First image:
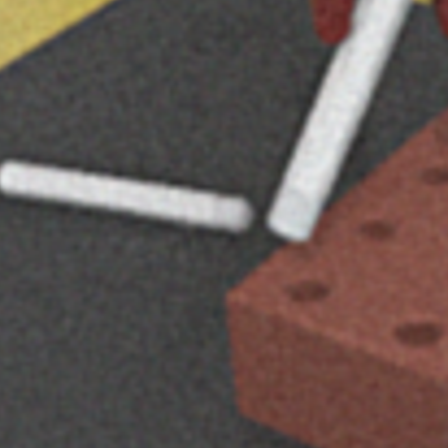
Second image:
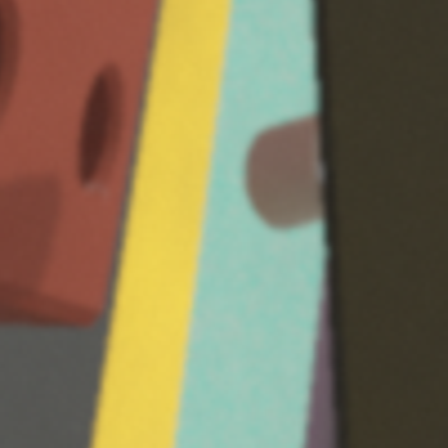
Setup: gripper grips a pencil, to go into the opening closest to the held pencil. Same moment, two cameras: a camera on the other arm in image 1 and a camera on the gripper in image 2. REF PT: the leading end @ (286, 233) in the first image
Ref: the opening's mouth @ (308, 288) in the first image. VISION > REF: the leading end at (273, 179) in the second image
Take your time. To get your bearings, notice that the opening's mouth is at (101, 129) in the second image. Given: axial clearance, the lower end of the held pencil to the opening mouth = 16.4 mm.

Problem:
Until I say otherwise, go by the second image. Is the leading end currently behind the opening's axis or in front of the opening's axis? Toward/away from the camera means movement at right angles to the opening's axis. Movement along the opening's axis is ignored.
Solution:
Behind

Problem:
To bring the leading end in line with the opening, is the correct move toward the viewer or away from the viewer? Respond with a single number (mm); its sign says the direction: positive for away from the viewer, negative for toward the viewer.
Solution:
-2.3

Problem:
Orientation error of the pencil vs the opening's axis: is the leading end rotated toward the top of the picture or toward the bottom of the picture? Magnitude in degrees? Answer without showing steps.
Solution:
Down, 13°

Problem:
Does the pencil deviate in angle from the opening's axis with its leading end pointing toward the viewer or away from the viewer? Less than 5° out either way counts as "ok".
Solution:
Away

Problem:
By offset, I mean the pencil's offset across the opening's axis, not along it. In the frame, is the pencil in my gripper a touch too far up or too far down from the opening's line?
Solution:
down

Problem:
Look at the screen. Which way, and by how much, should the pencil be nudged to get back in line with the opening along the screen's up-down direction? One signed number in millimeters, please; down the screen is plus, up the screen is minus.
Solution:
-4.0 mm

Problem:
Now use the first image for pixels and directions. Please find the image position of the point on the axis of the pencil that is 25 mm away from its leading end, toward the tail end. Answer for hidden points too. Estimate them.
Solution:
(329, 132)

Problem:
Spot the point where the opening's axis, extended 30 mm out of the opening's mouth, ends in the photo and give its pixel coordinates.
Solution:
(303, 180)

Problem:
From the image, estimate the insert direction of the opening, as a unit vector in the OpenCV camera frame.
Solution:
[0.03, 0.69, 0.73]

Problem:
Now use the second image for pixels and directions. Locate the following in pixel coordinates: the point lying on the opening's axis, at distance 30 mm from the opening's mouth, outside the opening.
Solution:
(414, 140)

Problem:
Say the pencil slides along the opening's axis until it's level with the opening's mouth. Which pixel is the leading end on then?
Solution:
(103, 174)

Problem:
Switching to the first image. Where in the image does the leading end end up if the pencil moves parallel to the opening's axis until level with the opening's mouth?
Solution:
(289, 289)

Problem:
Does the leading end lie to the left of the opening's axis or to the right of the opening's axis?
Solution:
Left

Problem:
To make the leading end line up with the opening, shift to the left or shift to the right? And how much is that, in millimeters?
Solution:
Right, 4.6 mm

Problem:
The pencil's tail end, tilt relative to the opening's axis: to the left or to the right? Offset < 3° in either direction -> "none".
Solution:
Right

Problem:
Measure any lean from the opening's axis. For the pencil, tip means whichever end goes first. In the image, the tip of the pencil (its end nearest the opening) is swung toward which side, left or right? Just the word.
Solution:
left
